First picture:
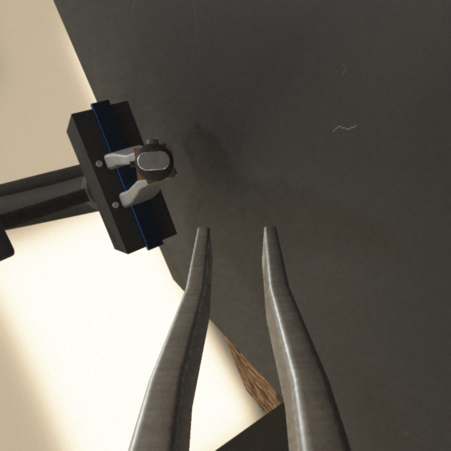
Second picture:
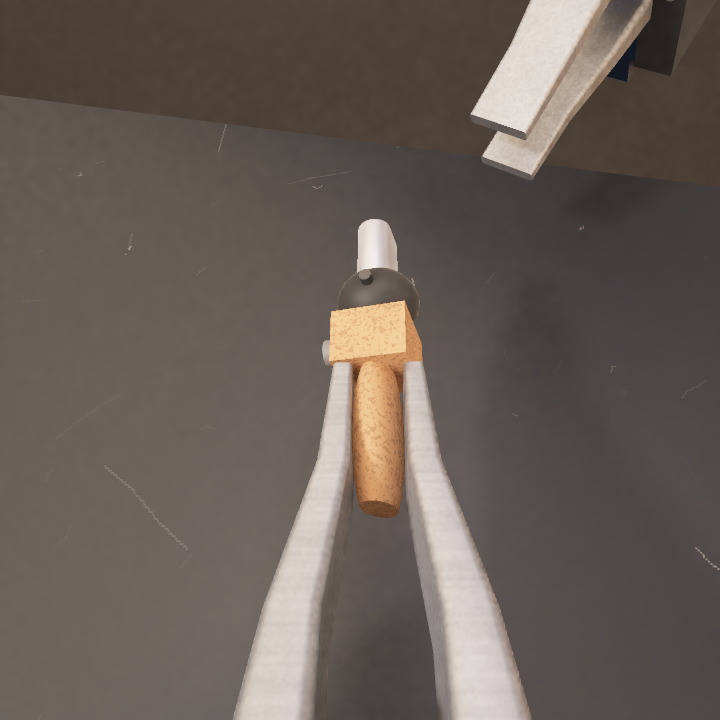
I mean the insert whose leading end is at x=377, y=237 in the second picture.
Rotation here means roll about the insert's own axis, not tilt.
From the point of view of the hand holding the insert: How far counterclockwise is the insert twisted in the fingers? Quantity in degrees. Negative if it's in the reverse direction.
+14
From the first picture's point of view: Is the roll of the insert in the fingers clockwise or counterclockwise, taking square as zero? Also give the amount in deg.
14 degrees clockwise
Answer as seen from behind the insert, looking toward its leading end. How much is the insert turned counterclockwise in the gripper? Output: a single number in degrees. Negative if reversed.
+14
